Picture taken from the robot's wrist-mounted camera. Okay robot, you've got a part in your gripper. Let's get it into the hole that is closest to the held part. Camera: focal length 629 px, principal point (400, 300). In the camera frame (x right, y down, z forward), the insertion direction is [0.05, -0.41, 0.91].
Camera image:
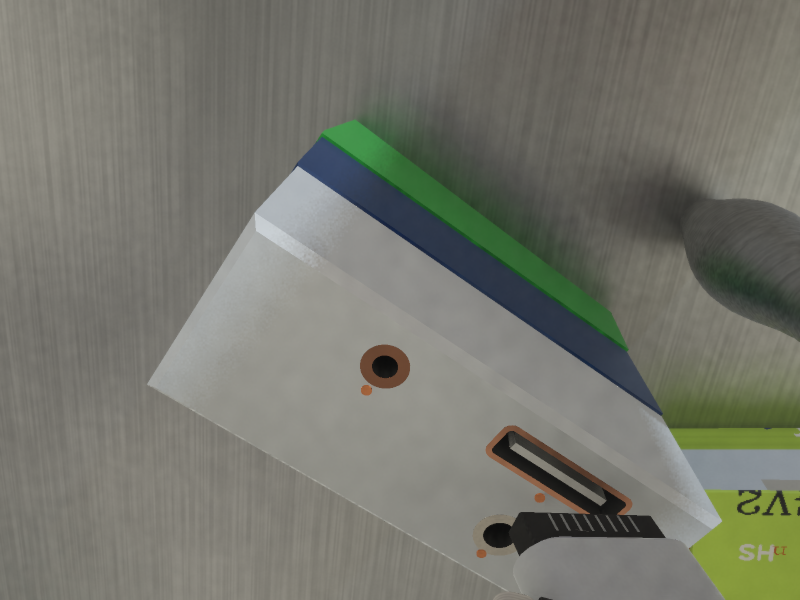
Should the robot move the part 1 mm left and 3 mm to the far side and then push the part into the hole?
Not yet. That move goes the wrong way. Tilt the part's rear end 12.6 deg left and 12.6 deg to the near side, pivoting on its tip. Twist it 18.4 deg clockwise, as seen from its rear end. Move the part 1 mm left and 3 mm to the near side. Then slide it straight in.
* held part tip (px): (581, 523)
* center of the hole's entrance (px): (559, 477)
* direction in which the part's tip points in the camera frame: [-0.23, -0.51, 0.83]
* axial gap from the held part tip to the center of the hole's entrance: 9 mm
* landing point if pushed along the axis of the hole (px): (571, 489)
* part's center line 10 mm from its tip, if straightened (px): (594, 568)
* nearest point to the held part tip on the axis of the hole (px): (569, 511)
